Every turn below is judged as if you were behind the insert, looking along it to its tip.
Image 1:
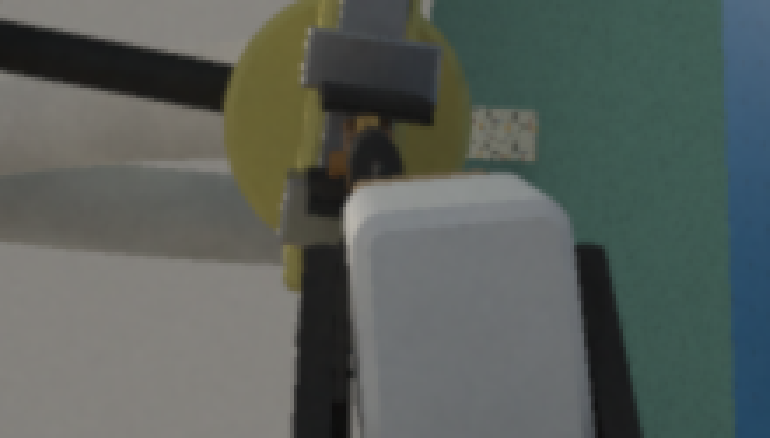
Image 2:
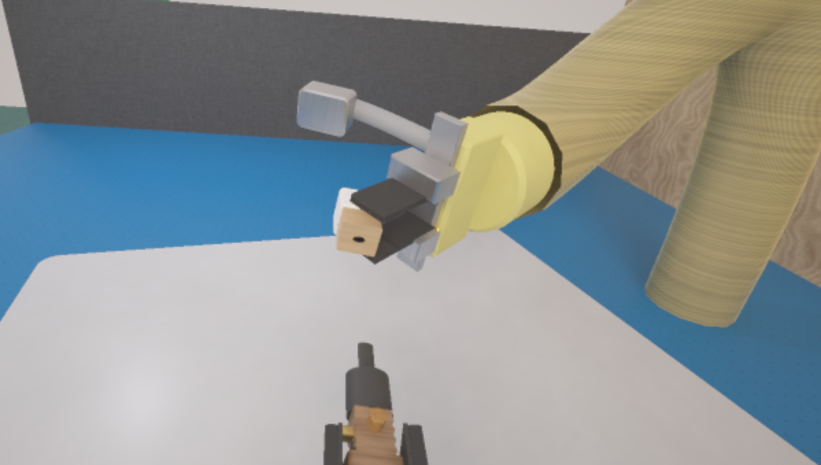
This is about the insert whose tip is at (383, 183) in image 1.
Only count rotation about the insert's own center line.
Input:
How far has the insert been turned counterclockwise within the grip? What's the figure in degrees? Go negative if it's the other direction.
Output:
-12
